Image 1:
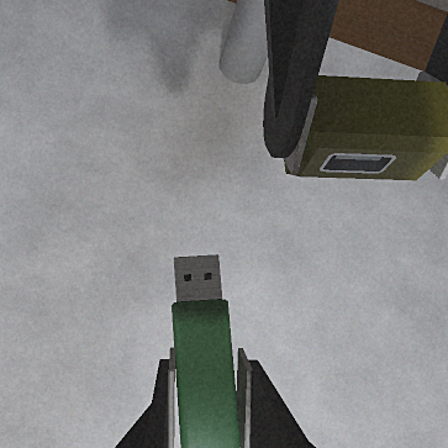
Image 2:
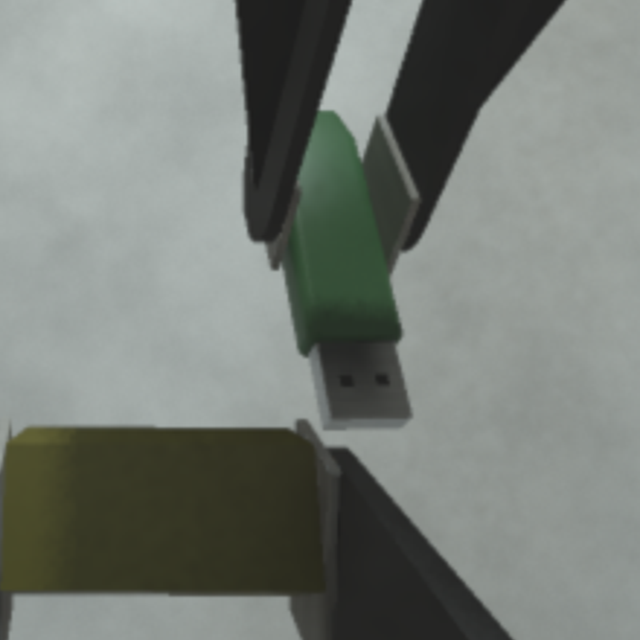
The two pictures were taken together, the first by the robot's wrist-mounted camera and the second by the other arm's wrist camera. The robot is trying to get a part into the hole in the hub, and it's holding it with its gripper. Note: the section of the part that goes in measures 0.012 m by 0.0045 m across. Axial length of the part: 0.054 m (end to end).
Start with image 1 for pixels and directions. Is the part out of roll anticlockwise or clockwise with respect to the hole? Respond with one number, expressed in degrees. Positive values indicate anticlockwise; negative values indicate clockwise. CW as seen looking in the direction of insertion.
5
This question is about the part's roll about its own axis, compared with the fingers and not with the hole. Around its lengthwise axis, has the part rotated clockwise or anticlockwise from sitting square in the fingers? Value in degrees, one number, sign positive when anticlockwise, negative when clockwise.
-1
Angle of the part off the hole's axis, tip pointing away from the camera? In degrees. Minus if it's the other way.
-11
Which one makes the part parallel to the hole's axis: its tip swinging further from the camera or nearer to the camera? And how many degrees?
further, 11°
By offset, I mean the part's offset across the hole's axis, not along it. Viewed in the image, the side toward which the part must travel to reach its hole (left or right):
Right
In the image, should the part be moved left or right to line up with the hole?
Right
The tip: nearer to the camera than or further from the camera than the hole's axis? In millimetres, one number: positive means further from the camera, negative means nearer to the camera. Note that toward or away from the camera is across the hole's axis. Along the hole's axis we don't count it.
23
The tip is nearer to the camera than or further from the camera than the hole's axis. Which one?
further
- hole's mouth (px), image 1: (357, 163)
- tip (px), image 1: (195, 257)
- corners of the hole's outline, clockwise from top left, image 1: (332, 154), (393, 157), (379, 171), (322, 169)
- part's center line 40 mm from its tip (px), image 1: (207, 412)
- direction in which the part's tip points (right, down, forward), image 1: [-0.07, -0.98, 0.16]
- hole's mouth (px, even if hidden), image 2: (184, 435)
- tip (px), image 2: (367, 424)
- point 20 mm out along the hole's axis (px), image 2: (179, 259)
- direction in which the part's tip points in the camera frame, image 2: [0.06, 0.85, -0.52]
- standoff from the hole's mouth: 8 mm
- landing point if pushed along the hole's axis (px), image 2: (372, 479)
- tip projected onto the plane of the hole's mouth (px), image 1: (194, 231)
